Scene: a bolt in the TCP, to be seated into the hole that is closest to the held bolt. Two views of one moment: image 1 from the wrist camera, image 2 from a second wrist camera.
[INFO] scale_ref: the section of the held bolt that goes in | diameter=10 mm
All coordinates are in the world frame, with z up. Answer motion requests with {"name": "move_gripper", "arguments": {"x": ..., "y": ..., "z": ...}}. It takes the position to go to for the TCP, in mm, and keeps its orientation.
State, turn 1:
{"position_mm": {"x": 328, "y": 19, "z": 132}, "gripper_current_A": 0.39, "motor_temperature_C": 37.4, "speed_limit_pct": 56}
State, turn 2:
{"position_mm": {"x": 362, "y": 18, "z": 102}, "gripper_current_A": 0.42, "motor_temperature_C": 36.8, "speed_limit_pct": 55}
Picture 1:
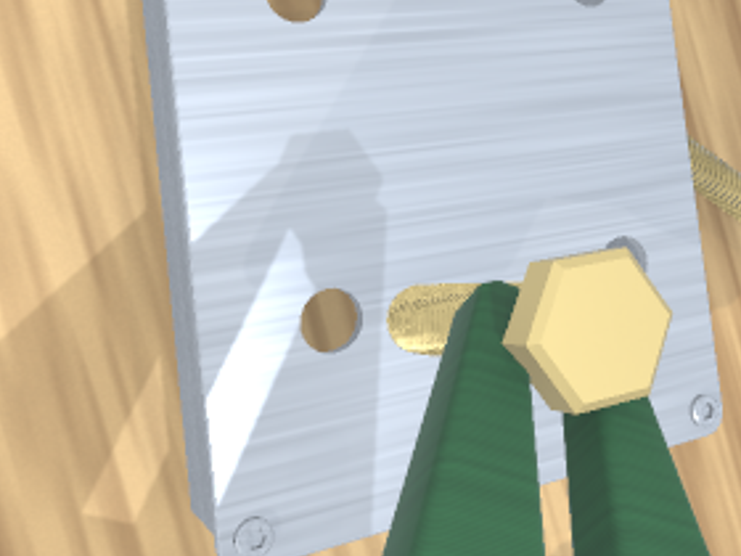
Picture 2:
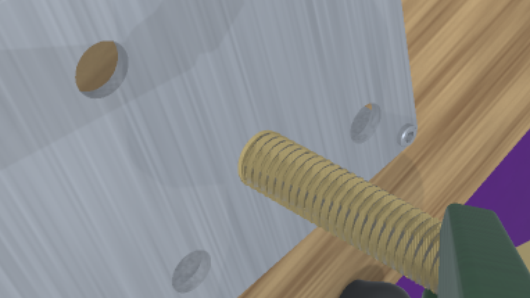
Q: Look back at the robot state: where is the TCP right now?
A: {"x": 362, "y": 18, "z": 102}
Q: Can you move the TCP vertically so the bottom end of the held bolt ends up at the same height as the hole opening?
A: {"name": "move_gripper", "arguments": {"x": 362, "y": 18, "z": 64}}
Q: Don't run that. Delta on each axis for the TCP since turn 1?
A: {"x": 34, "y": -1, "z": -30}
